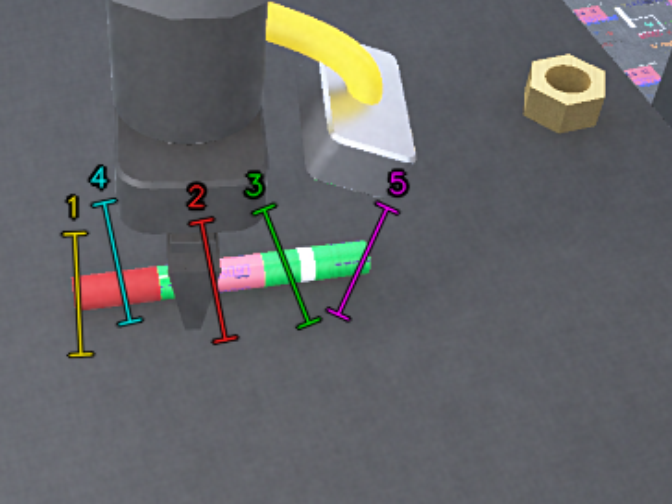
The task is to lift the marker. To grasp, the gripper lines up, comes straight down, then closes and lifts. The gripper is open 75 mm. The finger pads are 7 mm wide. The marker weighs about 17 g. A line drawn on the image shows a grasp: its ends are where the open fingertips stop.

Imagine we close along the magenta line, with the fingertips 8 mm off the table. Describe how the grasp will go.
A finger catches its edge, and pushes it aside.
